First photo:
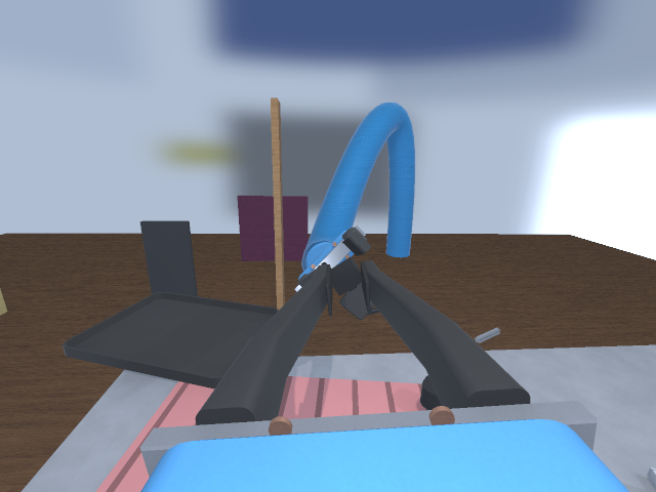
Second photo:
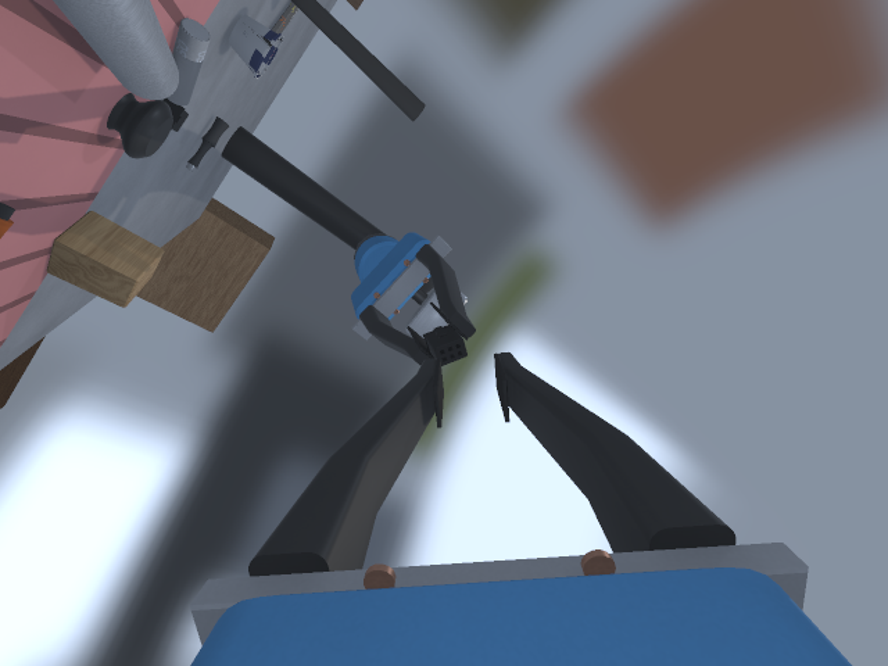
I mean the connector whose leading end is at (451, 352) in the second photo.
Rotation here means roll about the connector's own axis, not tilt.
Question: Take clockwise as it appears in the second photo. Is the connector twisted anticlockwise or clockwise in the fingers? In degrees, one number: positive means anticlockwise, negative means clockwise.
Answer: -29
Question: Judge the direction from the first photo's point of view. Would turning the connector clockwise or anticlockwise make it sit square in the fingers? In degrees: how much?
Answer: 29° clockwise
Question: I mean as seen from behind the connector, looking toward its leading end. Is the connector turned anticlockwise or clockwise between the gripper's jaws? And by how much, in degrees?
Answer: 29° anticlockwise
